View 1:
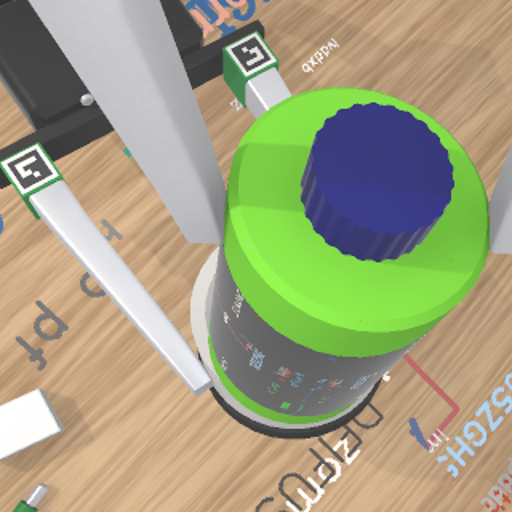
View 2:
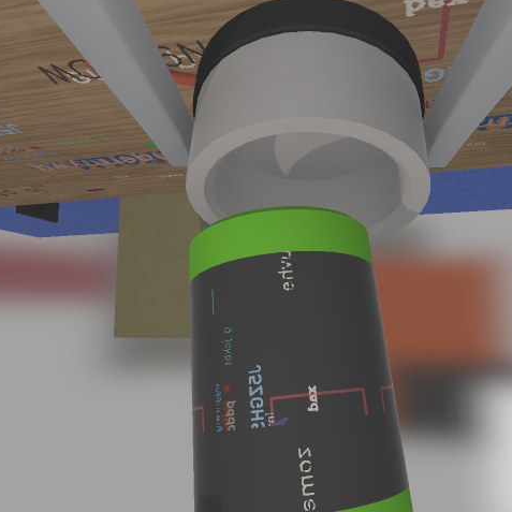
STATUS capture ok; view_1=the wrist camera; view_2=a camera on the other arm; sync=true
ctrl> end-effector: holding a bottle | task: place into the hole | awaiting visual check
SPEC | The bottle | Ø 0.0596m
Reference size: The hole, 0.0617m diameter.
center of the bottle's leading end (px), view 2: (279, 242)
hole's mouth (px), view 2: (308, 201)
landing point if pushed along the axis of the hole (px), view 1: (294, 350)
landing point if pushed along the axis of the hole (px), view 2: (280, 221)
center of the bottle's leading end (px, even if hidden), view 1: (294, 342)
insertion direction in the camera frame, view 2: [0.01, -0.90, 0.43]
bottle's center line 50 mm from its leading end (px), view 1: (324, 284)
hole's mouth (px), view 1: (295, 309)
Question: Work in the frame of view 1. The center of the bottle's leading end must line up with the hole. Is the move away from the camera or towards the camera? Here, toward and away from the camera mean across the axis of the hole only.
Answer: away
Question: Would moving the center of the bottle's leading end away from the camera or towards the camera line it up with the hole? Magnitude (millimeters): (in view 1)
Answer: away, 16.1 mm
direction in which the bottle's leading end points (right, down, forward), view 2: [-0.10, -0.94, 0.33]
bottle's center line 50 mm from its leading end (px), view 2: (293, 395)
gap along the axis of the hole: 8.2 mm
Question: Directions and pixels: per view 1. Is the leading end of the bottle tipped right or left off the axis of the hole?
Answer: left
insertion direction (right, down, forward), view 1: [-0.08, 0.29, 0.95]
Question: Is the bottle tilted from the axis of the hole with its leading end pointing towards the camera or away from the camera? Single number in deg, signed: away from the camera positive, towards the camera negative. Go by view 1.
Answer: 1
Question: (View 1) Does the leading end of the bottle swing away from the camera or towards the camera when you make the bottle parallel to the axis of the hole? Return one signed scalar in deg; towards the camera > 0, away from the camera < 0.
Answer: 1
